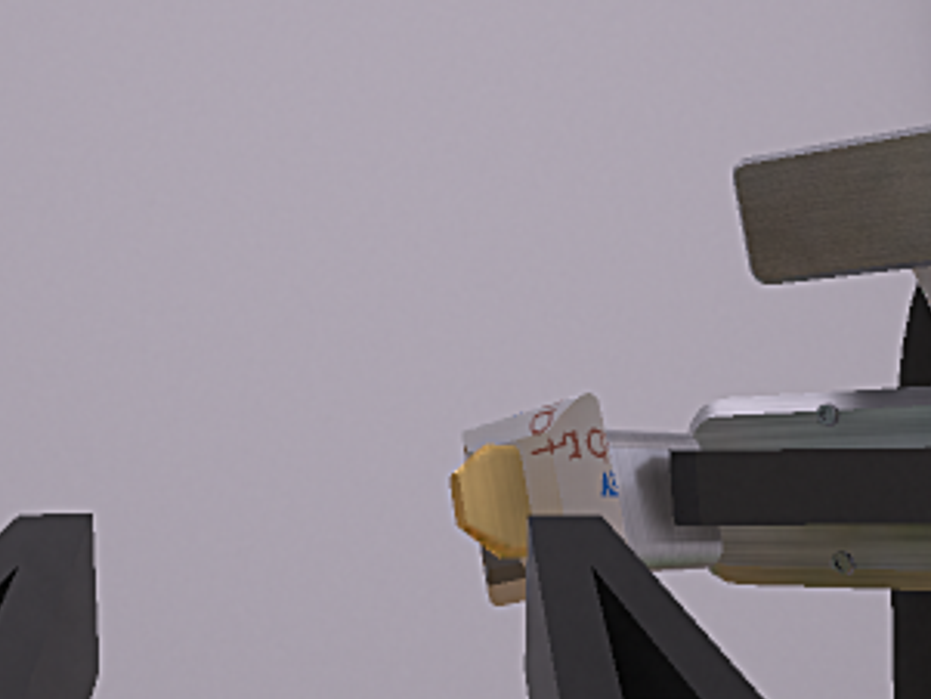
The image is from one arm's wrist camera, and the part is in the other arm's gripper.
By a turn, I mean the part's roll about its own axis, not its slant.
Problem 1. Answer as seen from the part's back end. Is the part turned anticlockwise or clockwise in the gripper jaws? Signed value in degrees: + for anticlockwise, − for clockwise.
-11

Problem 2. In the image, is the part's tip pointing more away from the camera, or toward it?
Toward

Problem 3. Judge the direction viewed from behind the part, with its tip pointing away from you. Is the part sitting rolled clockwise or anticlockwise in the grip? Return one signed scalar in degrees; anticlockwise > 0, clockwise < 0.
-11
